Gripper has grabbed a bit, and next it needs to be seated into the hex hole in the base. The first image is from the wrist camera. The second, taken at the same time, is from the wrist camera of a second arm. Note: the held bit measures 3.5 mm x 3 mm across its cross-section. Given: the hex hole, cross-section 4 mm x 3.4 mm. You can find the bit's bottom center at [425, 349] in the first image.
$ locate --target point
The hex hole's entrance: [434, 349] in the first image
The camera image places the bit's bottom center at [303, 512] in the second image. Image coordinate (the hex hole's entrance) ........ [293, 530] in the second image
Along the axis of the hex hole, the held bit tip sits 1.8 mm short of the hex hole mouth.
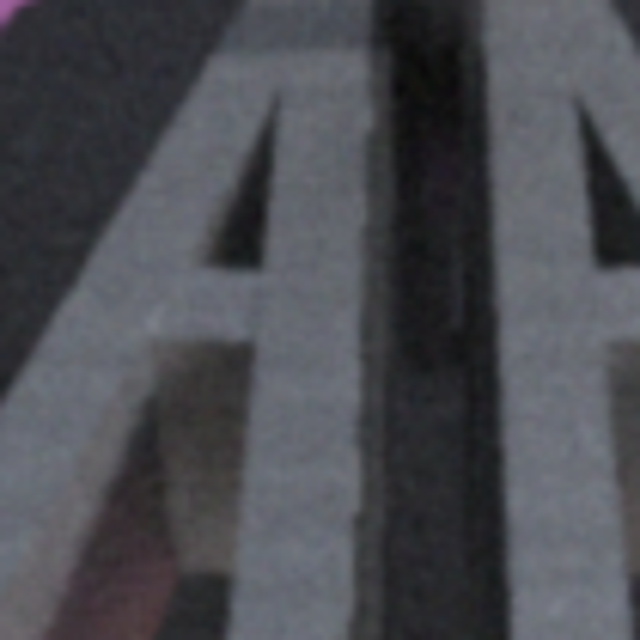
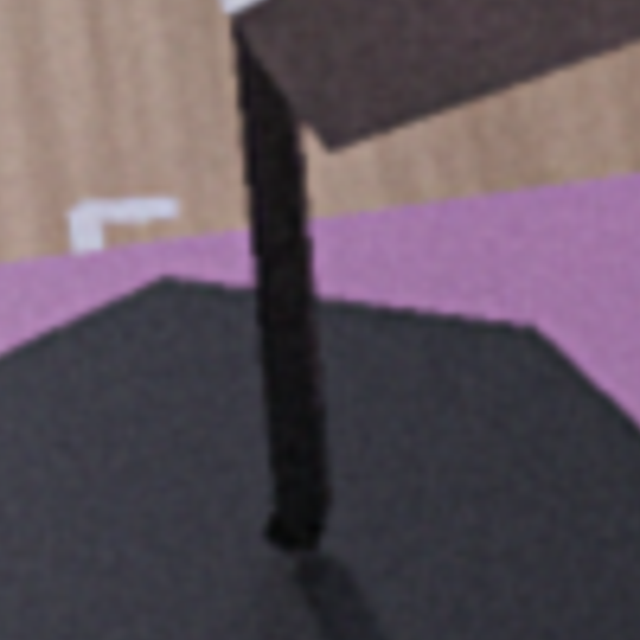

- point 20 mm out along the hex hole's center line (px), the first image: [401, 264]
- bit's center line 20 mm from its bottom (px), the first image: [426, 224]
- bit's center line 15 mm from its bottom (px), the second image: [287, 311]
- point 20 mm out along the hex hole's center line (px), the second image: [314, 276]
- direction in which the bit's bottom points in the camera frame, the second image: [0.14, 0.65, 0.75]
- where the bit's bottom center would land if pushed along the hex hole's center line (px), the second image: [301, 534]
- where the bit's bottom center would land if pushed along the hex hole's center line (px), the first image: [428, 355]
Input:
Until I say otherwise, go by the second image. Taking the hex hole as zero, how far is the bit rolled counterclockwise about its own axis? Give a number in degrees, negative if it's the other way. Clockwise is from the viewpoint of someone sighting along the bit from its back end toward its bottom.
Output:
0.1
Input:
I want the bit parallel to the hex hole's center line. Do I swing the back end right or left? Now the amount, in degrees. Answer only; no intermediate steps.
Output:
7.1° right
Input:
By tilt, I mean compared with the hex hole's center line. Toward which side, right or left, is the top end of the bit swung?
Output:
left
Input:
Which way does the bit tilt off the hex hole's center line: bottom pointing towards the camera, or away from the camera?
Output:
towards
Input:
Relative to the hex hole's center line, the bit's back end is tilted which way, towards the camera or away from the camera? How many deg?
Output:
3.3° away
